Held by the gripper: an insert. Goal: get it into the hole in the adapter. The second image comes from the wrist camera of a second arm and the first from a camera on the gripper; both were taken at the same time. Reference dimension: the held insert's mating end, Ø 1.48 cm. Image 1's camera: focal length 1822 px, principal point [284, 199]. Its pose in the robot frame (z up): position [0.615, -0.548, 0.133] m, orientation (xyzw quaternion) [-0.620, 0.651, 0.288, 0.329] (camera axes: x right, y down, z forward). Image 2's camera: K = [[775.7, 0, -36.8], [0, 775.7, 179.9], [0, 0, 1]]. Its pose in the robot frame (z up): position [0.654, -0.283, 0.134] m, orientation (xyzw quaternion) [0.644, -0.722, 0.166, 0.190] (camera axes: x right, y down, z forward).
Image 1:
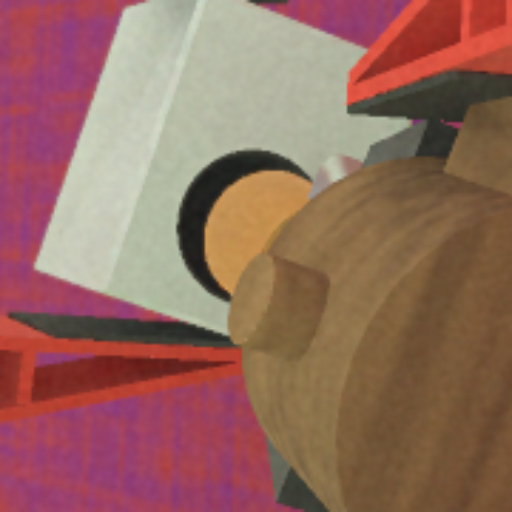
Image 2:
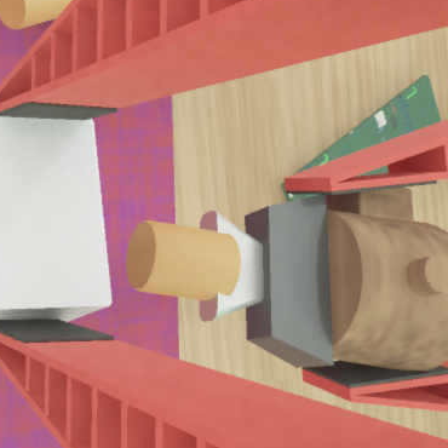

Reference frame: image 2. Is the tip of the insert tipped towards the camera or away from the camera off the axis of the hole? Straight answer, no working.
Towards
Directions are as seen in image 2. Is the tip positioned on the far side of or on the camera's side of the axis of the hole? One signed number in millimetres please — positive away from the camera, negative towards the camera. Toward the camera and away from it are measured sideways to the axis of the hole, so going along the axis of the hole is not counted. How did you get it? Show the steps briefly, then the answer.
Image 2: tip at [140, 255], hole at [83, 253]
Image 1: tip at [267, 236], hole at [252, 227]
Let g be the gap along the axis, d the offset away from image 2's camera, and s the offset downward in image 2
s ≈ 0.7 mm
In image 2 it looks 11.6 mm out along the axis: 0.95 g - 0.31 d = 11.6
In image 1 it looks 1.7 mm out along the axis: 0.3 g + 0.96 d - 0.01 s = 1.7
Solving: g = 11.6 mm, d = -1.8 mm
Answer: -1.8
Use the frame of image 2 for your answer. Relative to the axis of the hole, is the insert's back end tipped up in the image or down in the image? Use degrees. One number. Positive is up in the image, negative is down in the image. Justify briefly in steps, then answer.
Tip at [140, 255]
50 mm back along its center line: [351, 286]
If it were straight, that would be at [358, 250]
The difference has a component of 36.7 px down in the image
At about 4.62 px/mm, that's 36.7 / 4.62 = 7.9 mm
Its back end leans asin(7.9 / 50) = 9° that way, so its tip points up in the image
Answer: -9
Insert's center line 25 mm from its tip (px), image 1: [349, 290]
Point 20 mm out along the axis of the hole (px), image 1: [308, 236]
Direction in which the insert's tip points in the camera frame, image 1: [-0.33, -0.19, 0.93]
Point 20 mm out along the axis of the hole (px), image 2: [174, 251]
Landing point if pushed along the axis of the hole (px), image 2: [86, 256]
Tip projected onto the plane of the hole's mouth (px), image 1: [236, 231]
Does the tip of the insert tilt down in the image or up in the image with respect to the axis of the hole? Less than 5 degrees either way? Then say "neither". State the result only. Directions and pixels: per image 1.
Up
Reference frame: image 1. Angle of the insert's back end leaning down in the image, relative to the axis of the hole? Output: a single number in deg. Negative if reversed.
9
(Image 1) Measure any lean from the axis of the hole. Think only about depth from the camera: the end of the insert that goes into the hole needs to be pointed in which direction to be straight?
Away from the camera
